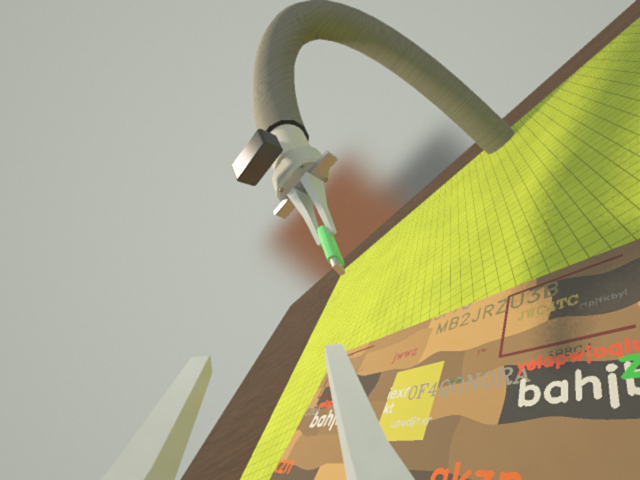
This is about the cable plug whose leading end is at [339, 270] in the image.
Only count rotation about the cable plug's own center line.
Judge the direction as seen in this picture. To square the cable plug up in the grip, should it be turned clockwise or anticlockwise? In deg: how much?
anticlockwise, 18 degrees

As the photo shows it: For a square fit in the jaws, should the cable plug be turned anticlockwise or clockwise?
anticlockwise

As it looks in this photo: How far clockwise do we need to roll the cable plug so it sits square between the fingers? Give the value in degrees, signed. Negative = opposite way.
-18

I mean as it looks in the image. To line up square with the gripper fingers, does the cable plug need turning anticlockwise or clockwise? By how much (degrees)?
anticlockwise, 18 degrees
